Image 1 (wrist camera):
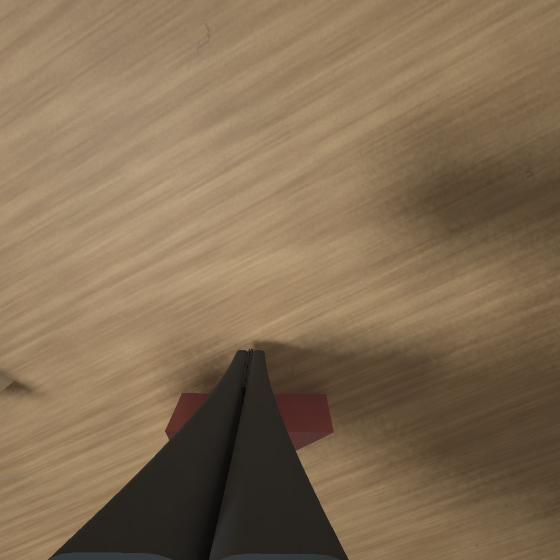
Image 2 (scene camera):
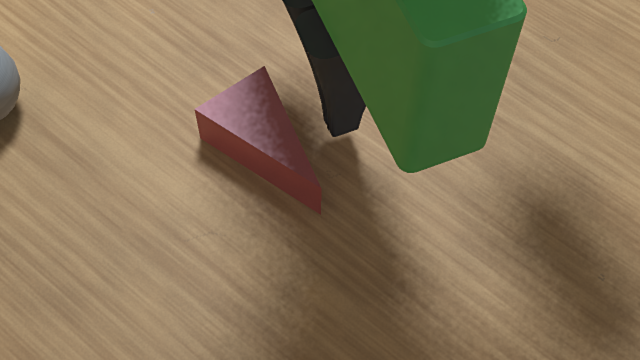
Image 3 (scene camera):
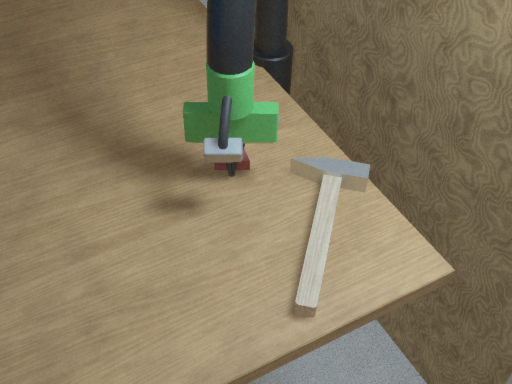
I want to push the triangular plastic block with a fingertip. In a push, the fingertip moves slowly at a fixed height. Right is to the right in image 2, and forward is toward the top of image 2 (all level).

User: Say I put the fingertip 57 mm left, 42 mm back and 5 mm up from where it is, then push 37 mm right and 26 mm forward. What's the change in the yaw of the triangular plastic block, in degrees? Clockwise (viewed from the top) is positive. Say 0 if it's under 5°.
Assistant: -32
